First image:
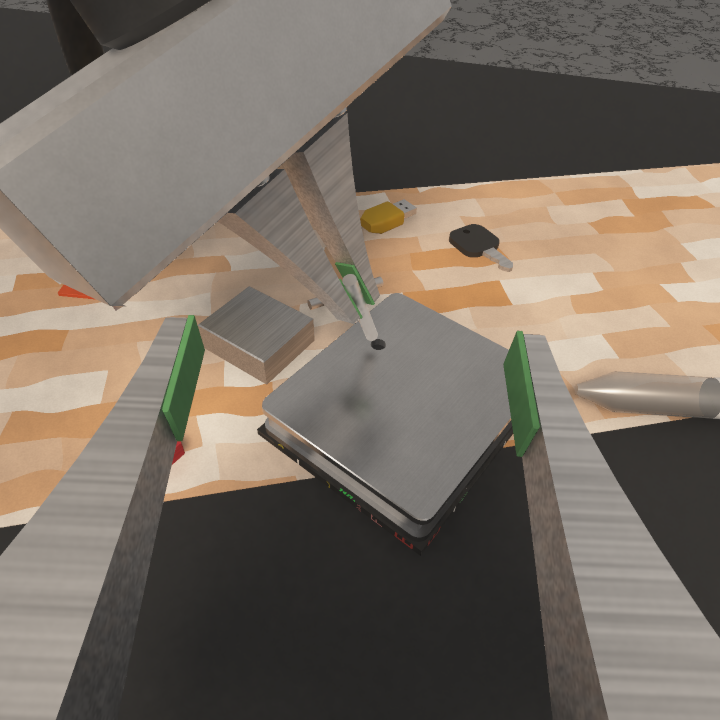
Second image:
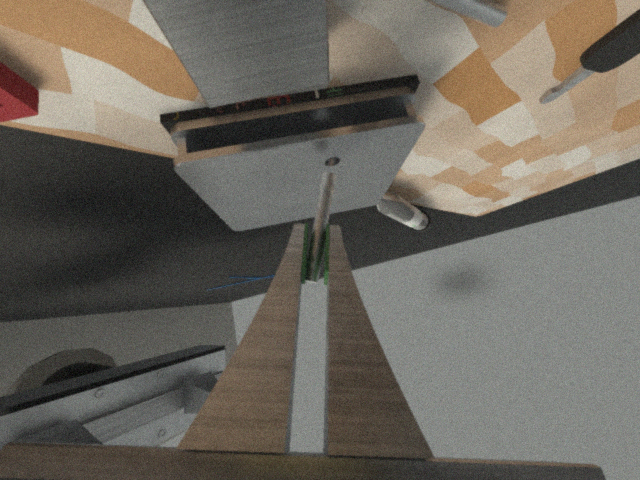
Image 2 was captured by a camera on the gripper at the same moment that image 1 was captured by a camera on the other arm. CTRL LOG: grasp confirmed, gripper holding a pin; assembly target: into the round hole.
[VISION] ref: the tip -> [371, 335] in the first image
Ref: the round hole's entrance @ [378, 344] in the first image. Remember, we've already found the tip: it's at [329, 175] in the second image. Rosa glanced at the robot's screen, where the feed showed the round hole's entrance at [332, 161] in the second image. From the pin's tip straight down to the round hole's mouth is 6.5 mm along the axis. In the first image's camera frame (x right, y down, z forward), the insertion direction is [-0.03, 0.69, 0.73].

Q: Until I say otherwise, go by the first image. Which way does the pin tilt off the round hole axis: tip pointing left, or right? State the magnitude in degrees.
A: 12 degrees right
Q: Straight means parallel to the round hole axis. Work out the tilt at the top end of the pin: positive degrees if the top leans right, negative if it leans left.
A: -12°
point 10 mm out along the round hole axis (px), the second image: [337, 184]
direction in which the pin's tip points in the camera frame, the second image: [0.17, -0.95, 0.26]
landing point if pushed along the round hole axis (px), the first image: [371, 346]
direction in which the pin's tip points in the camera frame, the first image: [0.21, 0.44, 0.87]
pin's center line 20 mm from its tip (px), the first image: [362, 311]
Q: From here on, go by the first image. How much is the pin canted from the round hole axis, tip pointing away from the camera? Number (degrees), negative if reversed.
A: 18
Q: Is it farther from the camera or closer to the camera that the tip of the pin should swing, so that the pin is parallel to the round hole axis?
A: closer
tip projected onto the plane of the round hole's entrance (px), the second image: [325, 160]
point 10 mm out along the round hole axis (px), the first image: [379, 327]
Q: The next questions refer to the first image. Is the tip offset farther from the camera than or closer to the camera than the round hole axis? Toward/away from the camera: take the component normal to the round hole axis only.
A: closer
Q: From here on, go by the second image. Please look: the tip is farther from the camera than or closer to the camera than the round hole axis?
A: closer
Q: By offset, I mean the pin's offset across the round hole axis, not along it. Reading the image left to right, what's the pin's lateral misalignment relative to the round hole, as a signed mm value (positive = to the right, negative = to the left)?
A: -2.5 mm
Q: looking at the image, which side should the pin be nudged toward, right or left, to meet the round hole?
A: right
